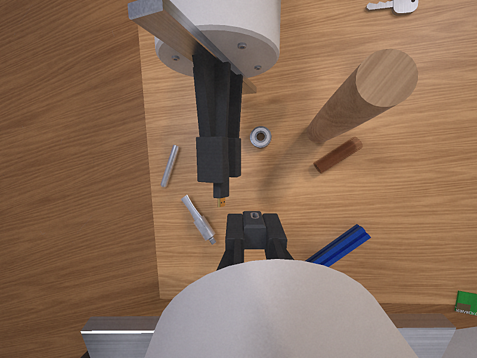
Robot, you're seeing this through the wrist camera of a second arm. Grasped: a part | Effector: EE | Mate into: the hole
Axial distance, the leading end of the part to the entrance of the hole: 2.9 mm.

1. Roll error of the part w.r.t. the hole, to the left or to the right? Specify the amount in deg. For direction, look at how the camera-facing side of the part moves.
Hard to tell from this view: probably between 47.0 degrees left and 5.0 degrees left. I'd look again from closer, or from another side.

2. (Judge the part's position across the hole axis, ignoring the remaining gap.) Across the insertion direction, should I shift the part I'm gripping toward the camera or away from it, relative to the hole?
I should shift it toward the camera.

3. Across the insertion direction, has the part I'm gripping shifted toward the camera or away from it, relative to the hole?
It has shifted away from the camera.

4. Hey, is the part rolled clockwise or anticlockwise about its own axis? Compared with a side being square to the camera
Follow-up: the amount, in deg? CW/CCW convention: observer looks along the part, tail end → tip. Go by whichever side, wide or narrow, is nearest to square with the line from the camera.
Hard to tell from this view: probably between 55.0 degrees clockwise and 13.0 degrees clockwise. I'd look again from closer, or from another side.

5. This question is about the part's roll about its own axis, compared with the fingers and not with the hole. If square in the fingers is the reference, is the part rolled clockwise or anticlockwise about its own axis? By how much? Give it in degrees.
Hard to tell from this view: somewhere between 22.0 degrees clockwise and 20.0 degrees anticlockwise. A closer look or another angle would help.

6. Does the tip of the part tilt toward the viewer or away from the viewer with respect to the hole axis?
Toward

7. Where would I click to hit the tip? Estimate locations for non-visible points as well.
(221, 206)

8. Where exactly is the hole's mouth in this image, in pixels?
(254, 215)

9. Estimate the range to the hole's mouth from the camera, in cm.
14.2 cm

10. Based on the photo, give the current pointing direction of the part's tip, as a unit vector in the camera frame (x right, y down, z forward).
[0.00, 1.00, 0.05]

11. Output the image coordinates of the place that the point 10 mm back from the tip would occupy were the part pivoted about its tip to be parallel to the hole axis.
(221, 193)

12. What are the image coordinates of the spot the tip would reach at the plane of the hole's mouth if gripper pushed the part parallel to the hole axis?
(221, 210)
